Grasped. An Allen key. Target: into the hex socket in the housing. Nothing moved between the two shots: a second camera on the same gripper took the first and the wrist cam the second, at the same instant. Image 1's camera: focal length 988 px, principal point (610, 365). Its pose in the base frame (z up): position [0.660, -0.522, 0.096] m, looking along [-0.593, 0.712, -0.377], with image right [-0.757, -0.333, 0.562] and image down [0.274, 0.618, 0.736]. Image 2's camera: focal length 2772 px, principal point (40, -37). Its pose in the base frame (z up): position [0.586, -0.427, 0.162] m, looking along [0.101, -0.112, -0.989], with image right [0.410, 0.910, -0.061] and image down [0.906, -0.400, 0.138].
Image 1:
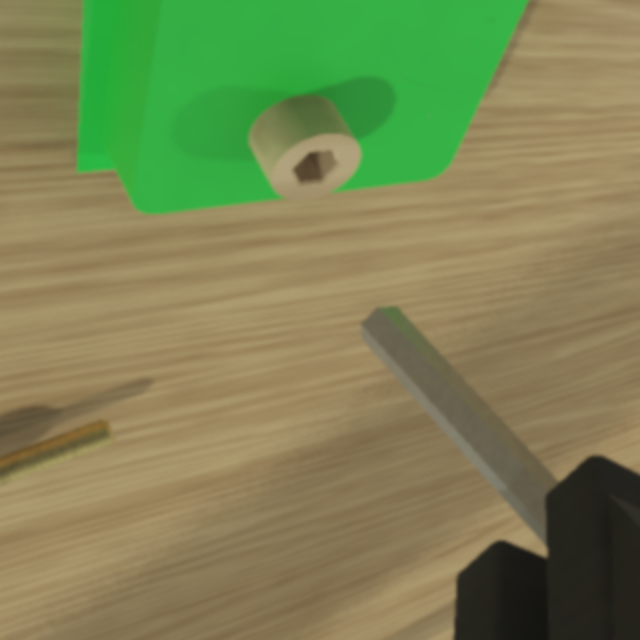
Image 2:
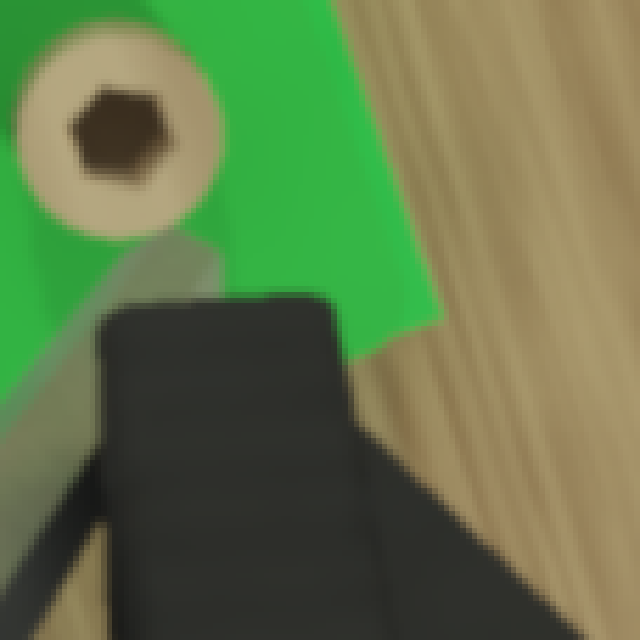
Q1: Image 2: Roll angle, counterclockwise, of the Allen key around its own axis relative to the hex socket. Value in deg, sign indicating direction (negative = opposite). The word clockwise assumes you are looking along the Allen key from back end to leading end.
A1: -16

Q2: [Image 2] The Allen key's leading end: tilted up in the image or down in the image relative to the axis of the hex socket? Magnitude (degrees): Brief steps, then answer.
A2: Leading end at (174, 278)
30 mm back along its center line: (64, 436)
If it were straight, that would be at (244, 465)
The difference has a component of 24.7 px up in the image
At about 27.95 px/mm, that's 24.7 / 27.95 = 0.9 mm
Its back end leans asin(0.9 / 30) = 2° that way, so its leading end points down in the image
So: 2 degrees down

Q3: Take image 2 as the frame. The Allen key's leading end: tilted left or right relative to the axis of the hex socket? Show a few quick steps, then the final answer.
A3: Leading end at (174, 278)
30 mm back along its center line: (64, 436)
If it were straight, that would be at (244, 465)
The difference has a component of 178.8 px left
At about 28.58 px/mm, that's 178.8 / 28.58 = 6.3 mm
Its back end leans asin(6.3 / 30) = 12° that way, so its leading end points right
So: right

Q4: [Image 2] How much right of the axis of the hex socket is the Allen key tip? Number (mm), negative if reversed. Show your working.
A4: Leading end at (174, 278), hex socket at (120, 137)
Gap along the axis ≈ 21.8 mm
Pushed straight in, it lands at (141, 189)
Its miss has a component of 21.0 px right
Scale that way ≈ 18.7 px/mm
Offset = 21.0 / 18.7 = 1.1 mm
So: 1.1

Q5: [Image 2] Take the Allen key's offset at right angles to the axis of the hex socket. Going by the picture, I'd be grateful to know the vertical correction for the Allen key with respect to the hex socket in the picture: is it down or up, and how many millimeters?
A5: Up, 2.9 mm
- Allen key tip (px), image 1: (377, 320)
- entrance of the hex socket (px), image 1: (316, 167)
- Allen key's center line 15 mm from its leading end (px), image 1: (462, 414)
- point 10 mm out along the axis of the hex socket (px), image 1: (354, 233)
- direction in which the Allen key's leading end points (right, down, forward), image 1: [-0.66, -0.65, 0.37]
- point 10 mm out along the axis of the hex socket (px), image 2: (132, 170)
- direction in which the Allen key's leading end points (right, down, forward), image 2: [0.18, -0.07, 0.98]
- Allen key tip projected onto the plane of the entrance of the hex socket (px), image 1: (291, 171)
